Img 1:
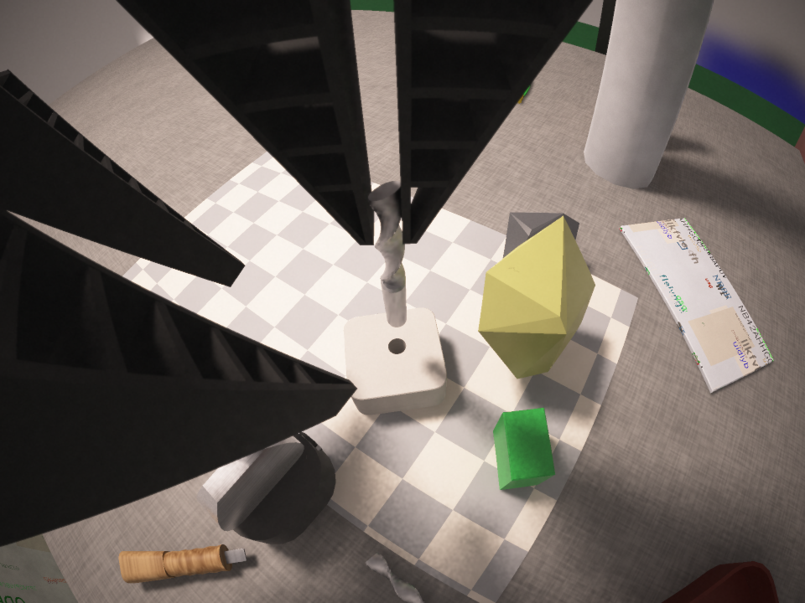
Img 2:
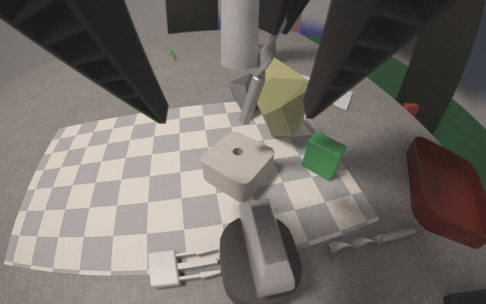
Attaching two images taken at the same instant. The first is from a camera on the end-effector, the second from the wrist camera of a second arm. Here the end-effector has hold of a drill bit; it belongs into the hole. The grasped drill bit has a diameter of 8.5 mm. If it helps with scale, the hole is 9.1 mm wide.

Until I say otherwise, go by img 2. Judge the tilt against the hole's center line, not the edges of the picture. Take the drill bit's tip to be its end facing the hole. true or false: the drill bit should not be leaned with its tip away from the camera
true
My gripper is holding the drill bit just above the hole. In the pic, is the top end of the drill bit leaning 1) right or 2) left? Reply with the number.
1
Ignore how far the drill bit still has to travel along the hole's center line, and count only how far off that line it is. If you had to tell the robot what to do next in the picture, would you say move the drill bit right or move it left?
I'd say move it left.
